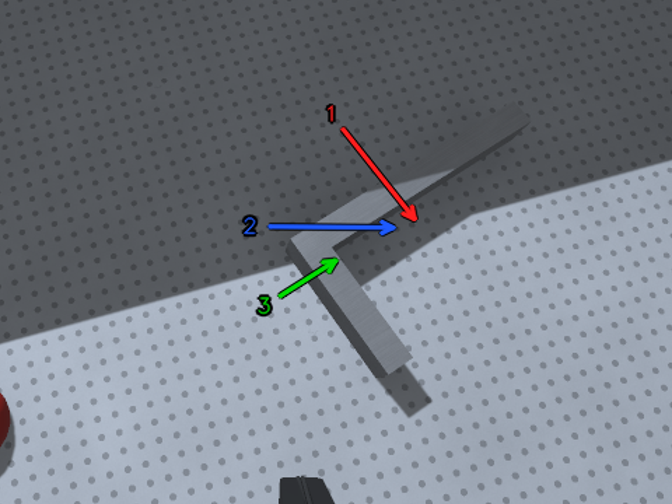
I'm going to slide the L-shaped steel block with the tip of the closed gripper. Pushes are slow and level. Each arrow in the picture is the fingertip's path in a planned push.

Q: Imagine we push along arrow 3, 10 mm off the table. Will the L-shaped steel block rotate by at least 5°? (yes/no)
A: no
